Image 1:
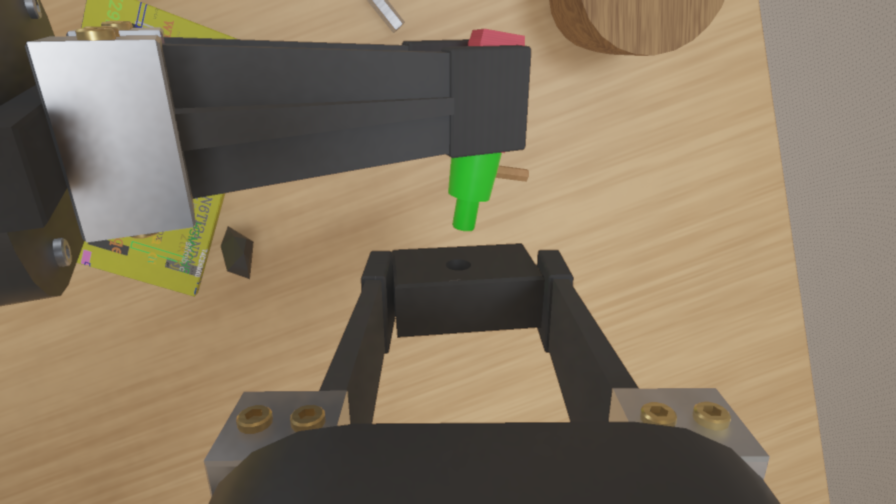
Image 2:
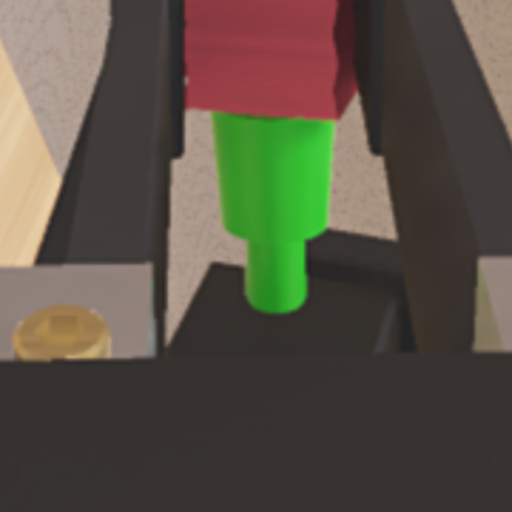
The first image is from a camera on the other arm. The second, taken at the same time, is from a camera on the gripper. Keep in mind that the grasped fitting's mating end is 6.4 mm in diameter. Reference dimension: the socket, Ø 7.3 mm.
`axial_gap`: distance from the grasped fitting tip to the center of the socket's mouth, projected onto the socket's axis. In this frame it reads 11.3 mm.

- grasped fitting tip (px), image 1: (463, 228)
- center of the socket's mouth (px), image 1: (458, 264)
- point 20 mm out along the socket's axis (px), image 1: (459, 197)
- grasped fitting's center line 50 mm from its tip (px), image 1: (496, 35)
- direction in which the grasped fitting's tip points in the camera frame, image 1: [-0.16, 0.93, 0.33]
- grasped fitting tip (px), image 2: (276, 300)
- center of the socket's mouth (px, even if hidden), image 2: (269, 391)
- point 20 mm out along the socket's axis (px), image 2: (268, 238)
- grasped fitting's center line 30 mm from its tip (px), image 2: (271, 35)
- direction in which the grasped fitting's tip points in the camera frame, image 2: [0.02, 0.98, 0.19]
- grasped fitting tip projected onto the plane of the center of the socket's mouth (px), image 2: (276, 385)
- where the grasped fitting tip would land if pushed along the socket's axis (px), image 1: (462, 265)
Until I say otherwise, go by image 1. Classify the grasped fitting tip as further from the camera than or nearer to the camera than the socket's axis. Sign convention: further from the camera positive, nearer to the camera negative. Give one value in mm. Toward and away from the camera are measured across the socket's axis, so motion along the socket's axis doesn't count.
-0.3
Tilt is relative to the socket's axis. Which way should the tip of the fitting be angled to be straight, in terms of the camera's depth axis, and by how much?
Away from the camera, 5°
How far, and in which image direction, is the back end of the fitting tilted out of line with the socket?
9° to the right
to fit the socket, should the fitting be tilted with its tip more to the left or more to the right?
right
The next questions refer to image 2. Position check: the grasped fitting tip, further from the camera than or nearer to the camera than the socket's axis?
further
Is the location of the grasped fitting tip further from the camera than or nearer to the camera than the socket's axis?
further
